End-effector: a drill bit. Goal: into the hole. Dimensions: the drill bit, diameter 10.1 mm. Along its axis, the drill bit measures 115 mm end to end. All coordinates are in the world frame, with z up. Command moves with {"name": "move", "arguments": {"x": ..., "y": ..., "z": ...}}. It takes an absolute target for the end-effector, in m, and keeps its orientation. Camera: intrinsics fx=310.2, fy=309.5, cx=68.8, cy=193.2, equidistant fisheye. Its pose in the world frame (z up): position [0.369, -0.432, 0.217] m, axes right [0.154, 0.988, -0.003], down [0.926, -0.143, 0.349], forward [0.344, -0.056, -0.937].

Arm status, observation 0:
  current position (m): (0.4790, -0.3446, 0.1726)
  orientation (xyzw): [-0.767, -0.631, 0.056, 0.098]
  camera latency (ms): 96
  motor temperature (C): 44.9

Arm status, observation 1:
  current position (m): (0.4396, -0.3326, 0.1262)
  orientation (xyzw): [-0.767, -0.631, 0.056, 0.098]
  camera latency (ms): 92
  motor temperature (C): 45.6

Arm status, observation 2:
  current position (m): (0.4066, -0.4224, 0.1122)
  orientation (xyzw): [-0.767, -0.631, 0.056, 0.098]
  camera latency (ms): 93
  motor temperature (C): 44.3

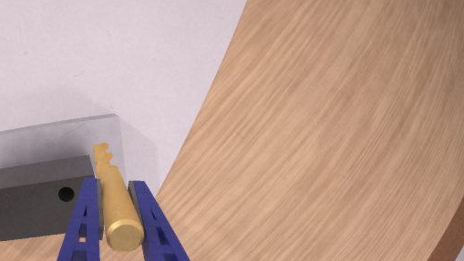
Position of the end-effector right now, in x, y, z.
(0.4066, -0.4224, 0.1122)
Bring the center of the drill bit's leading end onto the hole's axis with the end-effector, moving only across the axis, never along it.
{"name": "move", "arguments": {"x": 0.4339, "y": -0.4478, "z": 0.1122}}
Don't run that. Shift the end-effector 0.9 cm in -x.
{"name": "move", "arguments": {"x": 0.3976, "y": -0.4224, "z": 0.1122}}
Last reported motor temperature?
44.3 C
